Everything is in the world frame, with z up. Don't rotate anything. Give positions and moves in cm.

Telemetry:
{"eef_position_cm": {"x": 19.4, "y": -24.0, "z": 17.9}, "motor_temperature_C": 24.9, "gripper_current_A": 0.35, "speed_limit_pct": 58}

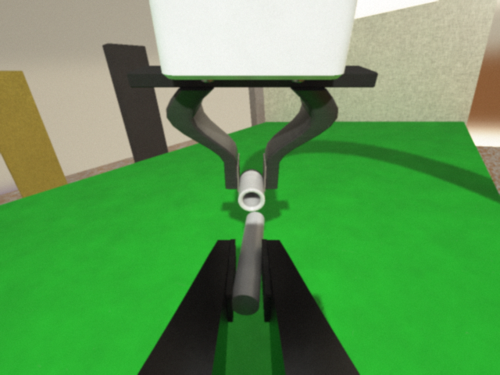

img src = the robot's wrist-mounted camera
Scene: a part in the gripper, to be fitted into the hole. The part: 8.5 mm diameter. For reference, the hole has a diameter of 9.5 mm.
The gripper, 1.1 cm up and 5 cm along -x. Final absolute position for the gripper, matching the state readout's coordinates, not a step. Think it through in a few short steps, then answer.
Now at {"x": 19.4, "y": -24.0, "z": 17.9}
Move by {"x": -5.0, "y": 0.0, "z": 1.1}
x: 19.4 - 5.0 = 14.4
y: -24.0 + 0.0 = -24.0
z: 17.9 + 1.1 = 19.0
=> {"x": 14.4, "y": -24.0, "z": 19.0}
